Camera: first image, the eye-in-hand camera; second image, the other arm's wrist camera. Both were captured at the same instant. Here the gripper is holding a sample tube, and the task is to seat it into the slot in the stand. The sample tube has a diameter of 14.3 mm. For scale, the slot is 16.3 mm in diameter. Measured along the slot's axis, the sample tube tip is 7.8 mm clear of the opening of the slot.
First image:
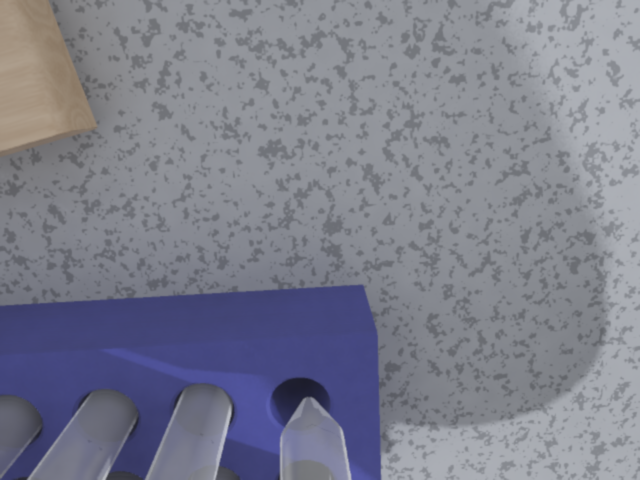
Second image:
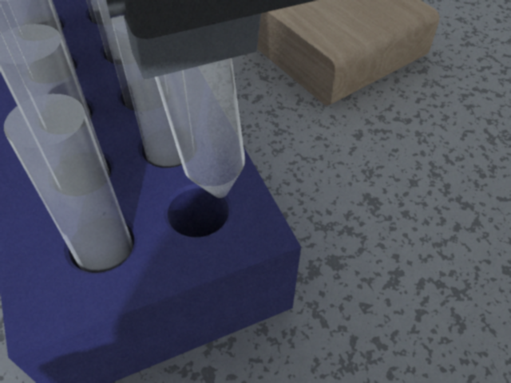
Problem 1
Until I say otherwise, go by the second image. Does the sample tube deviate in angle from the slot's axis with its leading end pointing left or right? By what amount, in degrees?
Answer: 4° right
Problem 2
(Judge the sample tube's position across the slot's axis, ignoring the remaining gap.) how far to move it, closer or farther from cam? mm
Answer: farther, 1 mm
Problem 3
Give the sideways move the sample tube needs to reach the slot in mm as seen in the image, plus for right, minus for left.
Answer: -6 mm
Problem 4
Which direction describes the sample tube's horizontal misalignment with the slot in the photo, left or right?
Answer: Right
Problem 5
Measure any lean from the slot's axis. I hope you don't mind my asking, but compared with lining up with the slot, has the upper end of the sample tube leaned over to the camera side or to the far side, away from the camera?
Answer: Camera side
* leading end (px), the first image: (308,403)
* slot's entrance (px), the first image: (300,406)
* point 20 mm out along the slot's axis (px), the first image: (298,457)
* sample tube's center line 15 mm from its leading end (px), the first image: (312,447)
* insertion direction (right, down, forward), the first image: [-0.02, -0.27, 0.96]
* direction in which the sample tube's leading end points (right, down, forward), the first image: [-0.08, -0.35, 0.93]
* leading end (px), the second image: (220,191)
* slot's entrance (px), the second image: (197,209)
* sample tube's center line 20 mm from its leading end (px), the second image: (209,141)
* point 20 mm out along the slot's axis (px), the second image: (190,158)
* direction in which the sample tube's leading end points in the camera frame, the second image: [0.05, 0.55, 0.83]
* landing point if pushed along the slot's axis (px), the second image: (222,210)
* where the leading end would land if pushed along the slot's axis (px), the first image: (308,386)
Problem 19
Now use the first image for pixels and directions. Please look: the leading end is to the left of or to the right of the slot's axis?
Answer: right
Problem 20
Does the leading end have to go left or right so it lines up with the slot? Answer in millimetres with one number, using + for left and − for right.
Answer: 2
